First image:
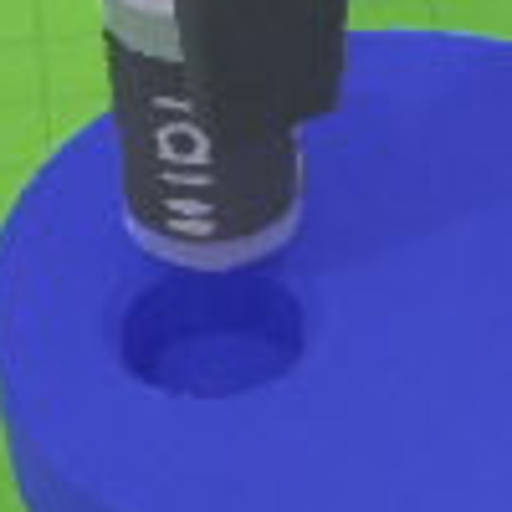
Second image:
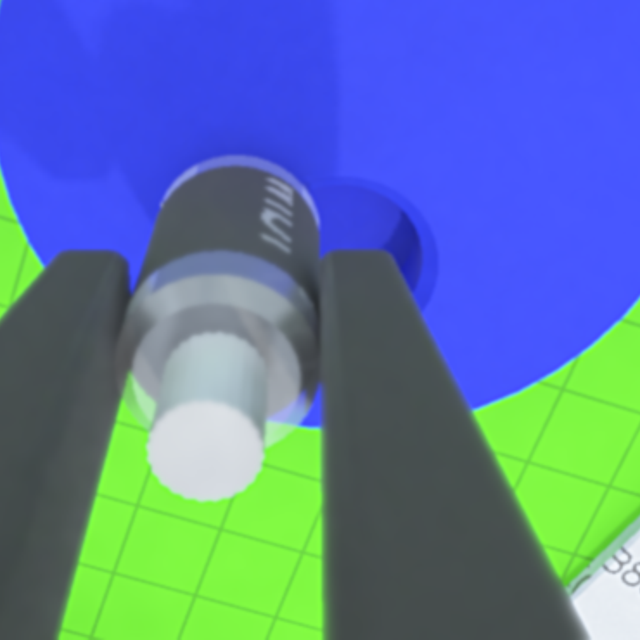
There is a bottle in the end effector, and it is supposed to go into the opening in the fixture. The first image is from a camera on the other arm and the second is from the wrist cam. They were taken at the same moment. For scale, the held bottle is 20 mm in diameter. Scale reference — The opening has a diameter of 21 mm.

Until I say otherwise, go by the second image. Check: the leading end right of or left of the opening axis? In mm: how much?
13.1 mm left
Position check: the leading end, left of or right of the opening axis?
left
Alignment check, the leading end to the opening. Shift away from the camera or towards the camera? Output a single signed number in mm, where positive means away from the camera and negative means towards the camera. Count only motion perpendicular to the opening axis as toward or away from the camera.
5.8
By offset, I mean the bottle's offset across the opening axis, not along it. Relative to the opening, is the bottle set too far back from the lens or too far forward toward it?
Too far forward toward the lens, 5.8 mm.
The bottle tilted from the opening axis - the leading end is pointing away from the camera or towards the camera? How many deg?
1° away
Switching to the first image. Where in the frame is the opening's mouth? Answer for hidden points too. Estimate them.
(211, 318)
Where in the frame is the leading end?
(214, 221)
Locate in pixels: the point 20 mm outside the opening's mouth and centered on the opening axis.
(197, 176)
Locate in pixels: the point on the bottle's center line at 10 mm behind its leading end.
(209, 151)
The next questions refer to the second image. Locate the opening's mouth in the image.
(341, 266)
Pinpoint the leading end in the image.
(239, 225)
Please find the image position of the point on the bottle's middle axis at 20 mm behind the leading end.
(228, 299)
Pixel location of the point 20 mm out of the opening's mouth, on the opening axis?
(345, 345)
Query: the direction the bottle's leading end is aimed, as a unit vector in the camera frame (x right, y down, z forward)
[0.00, -0.33, 0.94]
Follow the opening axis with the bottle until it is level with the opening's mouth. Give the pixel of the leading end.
(239, 220)
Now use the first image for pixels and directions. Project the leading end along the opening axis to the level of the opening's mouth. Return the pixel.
(215, 232)
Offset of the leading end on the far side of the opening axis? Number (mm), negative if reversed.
14.2
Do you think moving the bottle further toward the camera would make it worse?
No
